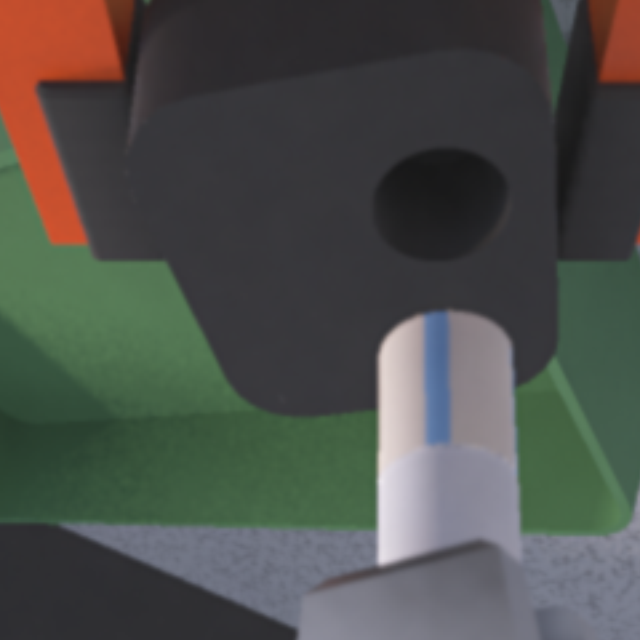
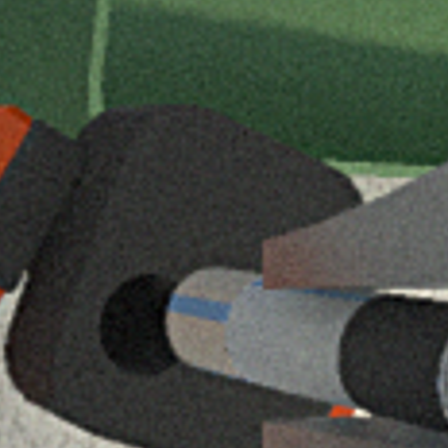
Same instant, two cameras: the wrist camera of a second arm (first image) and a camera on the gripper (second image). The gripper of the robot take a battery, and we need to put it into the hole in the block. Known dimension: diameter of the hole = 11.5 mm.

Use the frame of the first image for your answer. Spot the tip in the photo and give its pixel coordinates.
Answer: (445, 352)
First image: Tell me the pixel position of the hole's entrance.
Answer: (441, 208)
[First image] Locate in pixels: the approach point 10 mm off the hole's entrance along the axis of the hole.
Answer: (445, 303)
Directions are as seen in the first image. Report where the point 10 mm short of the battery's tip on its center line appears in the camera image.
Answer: (447, 460)
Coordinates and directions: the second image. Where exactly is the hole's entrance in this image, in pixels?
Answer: (146, 325)
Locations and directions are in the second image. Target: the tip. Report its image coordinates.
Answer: (209, 318)
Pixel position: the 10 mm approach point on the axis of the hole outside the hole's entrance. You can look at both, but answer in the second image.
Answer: (187, 337)
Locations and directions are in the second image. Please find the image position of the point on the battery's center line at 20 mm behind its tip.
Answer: (319, 340)
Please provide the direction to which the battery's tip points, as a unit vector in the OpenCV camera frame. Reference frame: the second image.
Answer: [-0.58, -0.10, 0.81]
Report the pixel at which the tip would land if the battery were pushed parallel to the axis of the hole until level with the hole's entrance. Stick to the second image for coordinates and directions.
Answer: (157, 304)
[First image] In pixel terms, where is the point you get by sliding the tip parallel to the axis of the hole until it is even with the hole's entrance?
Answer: (440, 233)
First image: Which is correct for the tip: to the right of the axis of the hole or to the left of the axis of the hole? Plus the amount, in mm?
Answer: 0.1 mm left
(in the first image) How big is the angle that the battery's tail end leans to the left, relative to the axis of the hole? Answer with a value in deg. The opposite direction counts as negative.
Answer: 1
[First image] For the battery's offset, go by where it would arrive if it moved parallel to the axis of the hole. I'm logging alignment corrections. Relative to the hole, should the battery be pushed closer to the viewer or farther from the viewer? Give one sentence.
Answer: It should be pushed closer to the viewer.
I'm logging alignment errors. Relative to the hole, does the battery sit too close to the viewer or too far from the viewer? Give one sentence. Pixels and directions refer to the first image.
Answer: It sits too far from the viewer.
